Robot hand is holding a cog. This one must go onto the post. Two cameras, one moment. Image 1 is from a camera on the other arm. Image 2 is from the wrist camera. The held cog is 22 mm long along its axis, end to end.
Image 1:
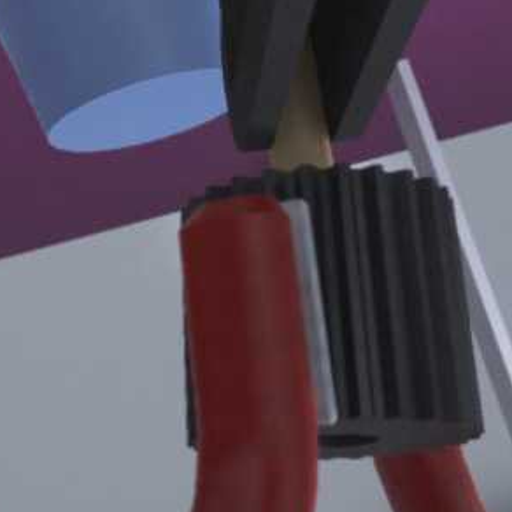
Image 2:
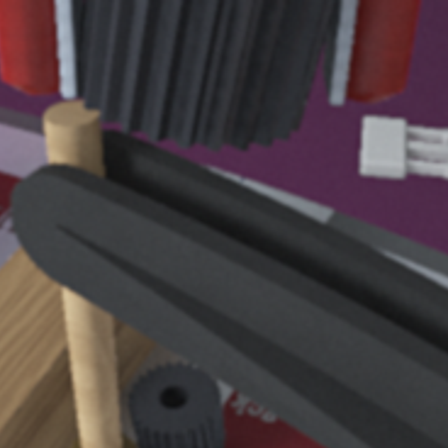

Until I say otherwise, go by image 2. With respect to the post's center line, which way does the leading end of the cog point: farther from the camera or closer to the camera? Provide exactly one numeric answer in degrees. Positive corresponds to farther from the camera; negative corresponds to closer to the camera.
-1
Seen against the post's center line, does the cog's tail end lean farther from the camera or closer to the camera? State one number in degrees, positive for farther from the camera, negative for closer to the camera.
1
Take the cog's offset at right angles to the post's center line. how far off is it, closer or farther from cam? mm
closer, 7.3 mm
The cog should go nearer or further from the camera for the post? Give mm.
Further, 7.3 mm.
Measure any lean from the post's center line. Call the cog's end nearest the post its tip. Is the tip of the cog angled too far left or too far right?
Too far left
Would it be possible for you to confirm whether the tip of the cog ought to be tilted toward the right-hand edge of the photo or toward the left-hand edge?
It ought to be tilted toward the right-hand edge.
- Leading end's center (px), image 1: [314, 212]
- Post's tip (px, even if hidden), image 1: [306, 194]
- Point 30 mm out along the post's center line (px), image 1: [352, 468]
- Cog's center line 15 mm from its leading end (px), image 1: [326, 364]
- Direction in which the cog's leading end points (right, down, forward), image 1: [-0.02, -0.91, 0.41]
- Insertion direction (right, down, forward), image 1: [-0.12, -0.94, 0.31]
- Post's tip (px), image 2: [71, 113]
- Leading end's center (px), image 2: [189, 95]
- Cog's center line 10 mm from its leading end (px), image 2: [204, 19]
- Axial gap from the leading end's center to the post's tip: 5.6 mm
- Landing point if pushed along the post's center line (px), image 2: [188, 135]
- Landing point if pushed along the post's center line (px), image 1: [305, 158]
